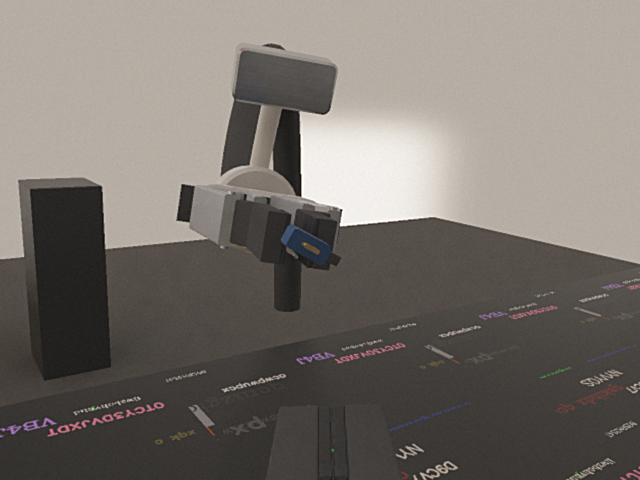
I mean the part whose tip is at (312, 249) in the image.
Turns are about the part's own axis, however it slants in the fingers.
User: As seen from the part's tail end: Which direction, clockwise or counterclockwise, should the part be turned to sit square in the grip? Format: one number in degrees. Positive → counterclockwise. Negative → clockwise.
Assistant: -20
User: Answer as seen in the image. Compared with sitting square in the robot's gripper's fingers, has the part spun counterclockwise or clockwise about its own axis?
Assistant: clockwise
